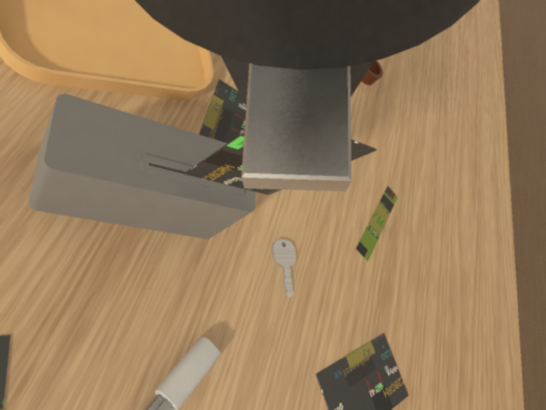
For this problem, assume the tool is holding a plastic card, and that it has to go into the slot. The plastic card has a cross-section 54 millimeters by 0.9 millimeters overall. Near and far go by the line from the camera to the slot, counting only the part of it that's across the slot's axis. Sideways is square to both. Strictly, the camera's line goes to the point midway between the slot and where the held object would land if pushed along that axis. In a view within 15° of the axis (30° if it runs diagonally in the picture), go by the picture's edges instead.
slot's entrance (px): [196, 175]
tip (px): [228, 184]
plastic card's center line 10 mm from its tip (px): [237, 180]
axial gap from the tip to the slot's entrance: 9.0 mm
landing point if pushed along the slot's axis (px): [221, 190]
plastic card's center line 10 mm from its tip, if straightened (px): [237, 177]
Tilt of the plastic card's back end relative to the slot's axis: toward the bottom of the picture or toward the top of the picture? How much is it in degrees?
5.5° down
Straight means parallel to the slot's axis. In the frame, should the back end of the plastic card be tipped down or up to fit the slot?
up
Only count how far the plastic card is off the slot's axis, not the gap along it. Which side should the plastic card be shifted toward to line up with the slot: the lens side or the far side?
the lens side
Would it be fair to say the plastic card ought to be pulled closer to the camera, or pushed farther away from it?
pulled
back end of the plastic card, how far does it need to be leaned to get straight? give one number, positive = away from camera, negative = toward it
+6.2°
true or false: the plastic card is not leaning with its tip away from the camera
false
